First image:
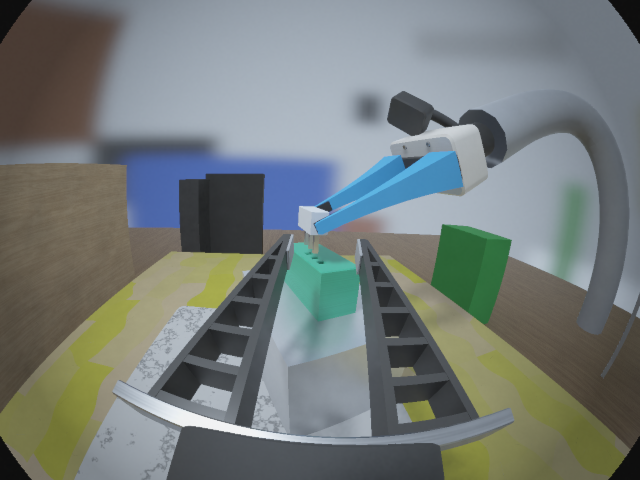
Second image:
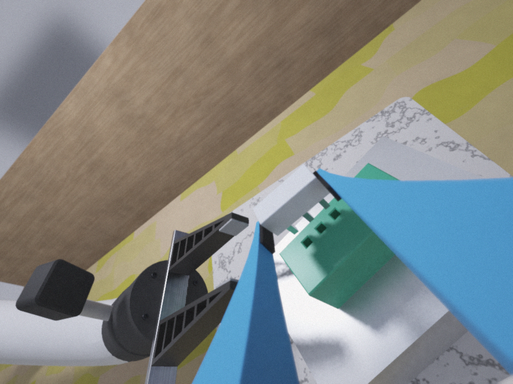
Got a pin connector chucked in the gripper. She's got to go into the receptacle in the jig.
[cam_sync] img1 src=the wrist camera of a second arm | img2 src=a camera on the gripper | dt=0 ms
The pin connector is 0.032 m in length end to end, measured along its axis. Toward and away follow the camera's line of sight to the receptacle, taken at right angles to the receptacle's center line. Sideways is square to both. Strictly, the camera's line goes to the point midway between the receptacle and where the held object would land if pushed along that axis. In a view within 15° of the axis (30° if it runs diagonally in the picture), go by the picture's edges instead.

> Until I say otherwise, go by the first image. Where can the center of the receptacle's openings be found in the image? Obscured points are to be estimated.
(314, 257)

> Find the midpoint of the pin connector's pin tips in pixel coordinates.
(310, 248)

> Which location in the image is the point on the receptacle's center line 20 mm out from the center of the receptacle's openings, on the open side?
(316, 233)

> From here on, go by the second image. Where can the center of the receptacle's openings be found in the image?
(320, 228)

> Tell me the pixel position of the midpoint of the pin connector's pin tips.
(310, 218)

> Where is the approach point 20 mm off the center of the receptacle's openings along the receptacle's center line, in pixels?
(304, 214)

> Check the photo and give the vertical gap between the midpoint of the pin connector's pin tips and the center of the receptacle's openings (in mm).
8.1 mm

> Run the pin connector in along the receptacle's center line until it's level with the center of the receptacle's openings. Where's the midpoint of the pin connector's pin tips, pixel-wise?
(316, 224)

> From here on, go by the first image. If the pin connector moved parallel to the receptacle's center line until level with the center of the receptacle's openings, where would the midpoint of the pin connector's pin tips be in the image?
(310, 258)

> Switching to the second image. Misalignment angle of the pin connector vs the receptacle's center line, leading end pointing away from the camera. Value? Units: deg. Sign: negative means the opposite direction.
0

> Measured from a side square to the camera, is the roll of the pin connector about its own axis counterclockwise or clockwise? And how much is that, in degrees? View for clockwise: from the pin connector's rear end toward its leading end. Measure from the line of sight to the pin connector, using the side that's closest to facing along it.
Clockwise, 11 deg

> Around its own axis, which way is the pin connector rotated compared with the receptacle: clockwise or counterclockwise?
Clockwise

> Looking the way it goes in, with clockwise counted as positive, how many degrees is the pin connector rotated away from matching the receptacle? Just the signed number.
+8

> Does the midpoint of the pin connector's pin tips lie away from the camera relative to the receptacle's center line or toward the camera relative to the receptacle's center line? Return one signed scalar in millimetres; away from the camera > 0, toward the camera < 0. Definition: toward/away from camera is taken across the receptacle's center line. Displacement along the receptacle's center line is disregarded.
+4.0
